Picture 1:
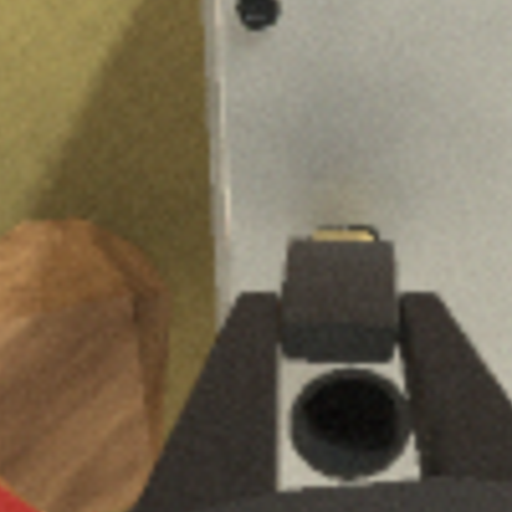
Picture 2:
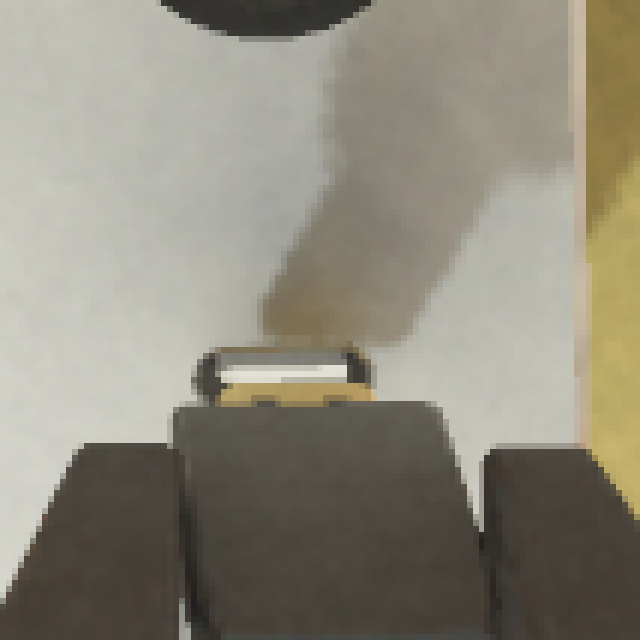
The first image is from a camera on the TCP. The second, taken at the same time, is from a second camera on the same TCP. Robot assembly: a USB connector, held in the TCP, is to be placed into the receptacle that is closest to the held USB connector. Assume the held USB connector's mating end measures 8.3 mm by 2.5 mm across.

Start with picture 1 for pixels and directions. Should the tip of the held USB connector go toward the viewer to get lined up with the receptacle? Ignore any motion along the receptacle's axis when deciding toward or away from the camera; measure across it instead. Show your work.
Picture 1: tip at (341,240), receptacle at (345,239)
Picture 2: tip at (296,404), receptacle at (283,379)
Let g be the gap along the axis, d the offset away from picture 1's camera, and s the offset to the right in picture 1
s ≈ -0.6 mm
In picture 1 it looks 0.1 mm out along the axis: 0.3 g + 0.95 d = 0.1
In picture 2 it looks 1.3 mm out along the axis: 0.31 g - 0.95 d + 0.05 s = 1.3
Solving: g = 2.3 mm, d = -0.6 mm
Final answer: No

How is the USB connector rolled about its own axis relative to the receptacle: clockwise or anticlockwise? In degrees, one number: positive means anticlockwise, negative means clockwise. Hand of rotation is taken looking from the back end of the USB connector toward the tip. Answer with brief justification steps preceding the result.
Across its tip, its midline runs from (310,240) to (372,241)
Matched to the receptacle, that would run from (310,241) to (372,240)
So it's rolled about 2° clockwise
Final answer: -2
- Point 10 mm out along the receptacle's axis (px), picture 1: (348,263)
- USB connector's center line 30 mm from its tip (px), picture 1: (339,317)
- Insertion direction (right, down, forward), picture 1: [0.01, -0.27, 0.96]
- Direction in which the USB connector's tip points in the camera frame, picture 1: [0.06, -0.27, 0.96]
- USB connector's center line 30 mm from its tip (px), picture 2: (341,614)
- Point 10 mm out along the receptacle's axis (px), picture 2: (287,441)
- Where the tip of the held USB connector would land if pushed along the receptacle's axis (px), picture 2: (295,390)
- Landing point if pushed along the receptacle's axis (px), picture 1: (340,235)

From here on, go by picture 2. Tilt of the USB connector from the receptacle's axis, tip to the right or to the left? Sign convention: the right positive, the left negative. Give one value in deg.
-2

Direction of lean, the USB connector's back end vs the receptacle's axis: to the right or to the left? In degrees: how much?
Right, 2°

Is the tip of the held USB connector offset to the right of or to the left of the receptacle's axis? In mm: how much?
Right, 0.6 mm

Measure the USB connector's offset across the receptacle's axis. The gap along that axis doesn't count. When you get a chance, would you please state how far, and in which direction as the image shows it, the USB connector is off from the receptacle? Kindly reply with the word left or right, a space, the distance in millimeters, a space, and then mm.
right 0.6 mm
